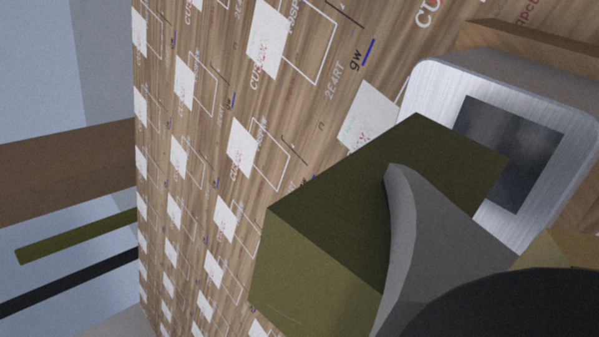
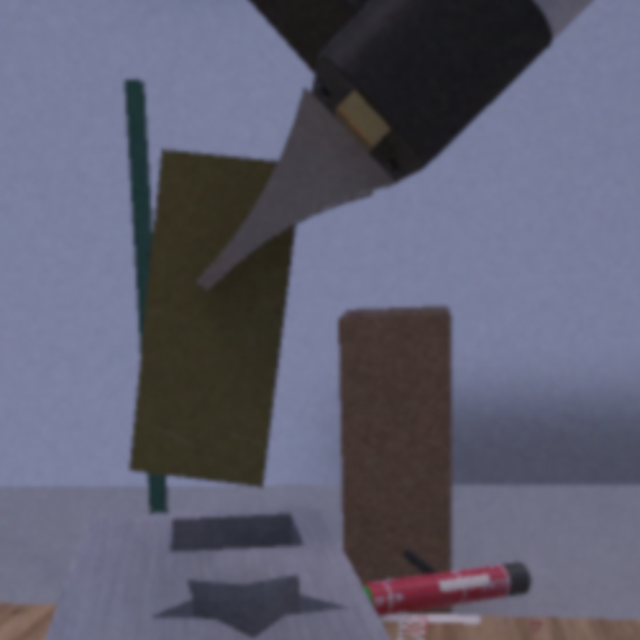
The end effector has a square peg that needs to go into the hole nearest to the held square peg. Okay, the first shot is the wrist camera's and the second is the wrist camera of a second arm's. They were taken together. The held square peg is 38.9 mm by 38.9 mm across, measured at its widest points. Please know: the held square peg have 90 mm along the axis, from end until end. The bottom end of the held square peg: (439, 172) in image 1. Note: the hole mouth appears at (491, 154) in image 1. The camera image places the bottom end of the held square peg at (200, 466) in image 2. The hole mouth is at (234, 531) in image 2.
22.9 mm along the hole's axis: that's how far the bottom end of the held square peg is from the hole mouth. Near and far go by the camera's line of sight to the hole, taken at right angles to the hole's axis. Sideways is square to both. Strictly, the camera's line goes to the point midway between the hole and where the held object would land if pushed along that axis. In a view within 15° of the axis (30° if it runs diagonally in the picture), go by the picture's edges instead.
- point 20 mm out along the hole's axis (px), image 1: (470, 168)
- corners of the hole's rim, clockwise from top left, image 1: (466, 94), (564, 134), (515, 215), (435, 170)
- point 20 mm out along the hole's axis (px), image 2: (231, 469)
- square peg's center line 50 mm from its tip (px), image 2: (219, 302)
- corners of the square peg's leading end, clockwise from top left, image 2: (145, 448), (265, 462), (263, 487), (128, 471)
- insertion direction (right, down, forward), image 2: [0.05, 0.98, 0.19]
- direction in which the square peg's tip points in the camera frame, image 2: [-0.11, 0.98, 0.19]
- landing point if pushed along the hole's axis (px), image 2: (204, 539)
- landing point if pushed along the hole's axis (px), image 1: (464, 157)

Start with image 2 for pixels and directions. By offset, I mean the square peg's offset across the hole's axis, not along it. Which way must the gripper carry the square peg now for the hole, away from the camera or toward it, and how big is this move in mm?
Away from the camera, 7 mm.

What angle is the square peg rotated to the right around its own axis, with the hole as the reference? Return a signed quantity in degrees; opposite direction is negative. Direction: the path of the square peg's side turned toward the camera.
-5

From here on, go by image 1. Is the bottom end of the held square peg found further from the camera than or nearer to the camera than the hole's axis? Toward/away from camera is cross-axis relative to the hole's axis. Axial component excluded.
further
